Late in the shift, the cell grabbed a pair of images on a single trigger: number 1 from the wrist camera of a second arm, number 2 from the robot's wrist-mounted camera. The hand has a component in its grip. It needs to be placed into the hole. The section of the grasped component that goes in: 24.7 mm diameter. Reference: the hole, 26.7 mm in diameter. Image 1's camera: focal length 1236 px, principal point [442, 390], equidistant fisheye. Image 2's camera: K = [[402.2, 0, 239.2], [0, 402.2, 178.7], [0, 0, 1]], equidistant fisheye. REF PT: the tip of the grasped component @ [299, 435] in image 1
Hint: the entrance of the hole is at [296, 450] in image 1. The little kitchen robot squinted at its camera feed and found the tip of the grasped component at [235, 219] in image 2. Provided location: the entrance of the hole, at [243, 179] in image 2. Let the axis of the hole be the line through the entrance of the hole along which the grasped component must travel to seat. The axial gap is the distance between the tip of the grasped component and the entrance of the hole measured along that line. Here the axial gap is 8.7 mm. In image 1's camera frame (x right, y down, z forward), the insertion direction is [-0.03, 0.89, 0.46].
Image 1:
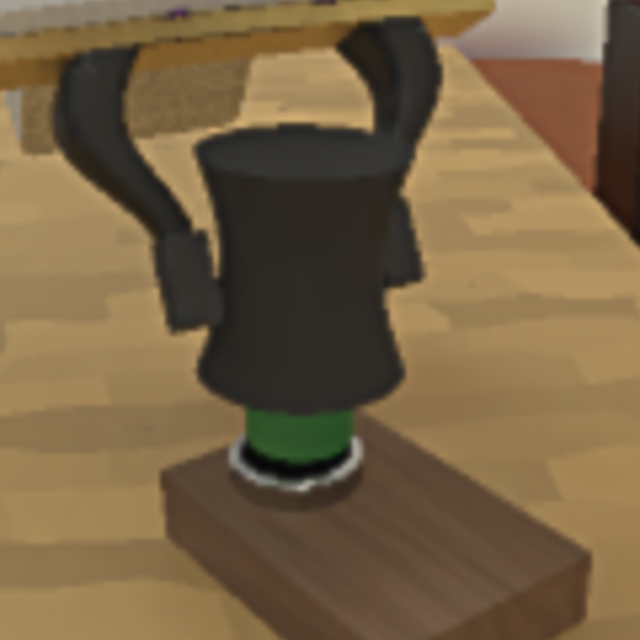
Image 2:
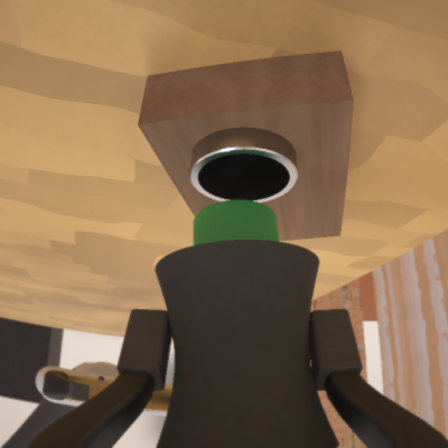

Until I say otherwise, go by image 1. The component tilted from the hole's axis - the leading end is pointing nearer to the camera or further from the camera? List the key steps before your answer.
If it were straight, the component would be seen about 60° from end-on
It's seen about 62° from end-on
Its rear end leans 62 - 60 = 2° further from the camera, so its leading end points nearer to the camera
Answer: Nearer
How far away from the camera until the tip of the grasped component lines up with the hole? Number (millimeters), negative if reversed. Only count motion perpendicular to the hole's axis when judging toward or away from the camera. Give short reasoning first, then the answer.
Image 1: leading end at [299, 435], hole at [296, 450]
Image 2: leading end at [235, 219], hole at [243, 179]
Let g be the gap along the axis, d the offset away from image 1's camera, and s the offset to the right in image 1
s ≈ 0.9 mm
In image 1 it looks 3.2 mm out along the axis: 0.86 g + 0.51 d = 3.2
In image 2 it looks 11.6 mm out along the axis: 0.86 g - 0.47 d + 0.21 s = 11.6
Solving: g = 8.7 mm, d = -8.4 mm
Answer: 8.4
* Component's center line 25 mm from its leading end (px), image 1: [300, 332]
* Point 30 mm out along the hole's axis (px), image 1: [292, 333]
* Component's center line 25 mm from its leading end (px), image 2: [239, 301]
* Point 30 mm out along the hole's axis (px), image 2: [244, 280]
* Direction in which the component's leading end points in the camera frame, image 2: [-0.05, -0.85, 0.53]
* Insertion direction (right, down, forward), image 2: [0.00, -0.86, 0.51]
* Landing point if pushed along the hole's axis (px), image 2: [235, 193]
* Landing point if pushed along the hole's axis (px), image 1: [300, 468]
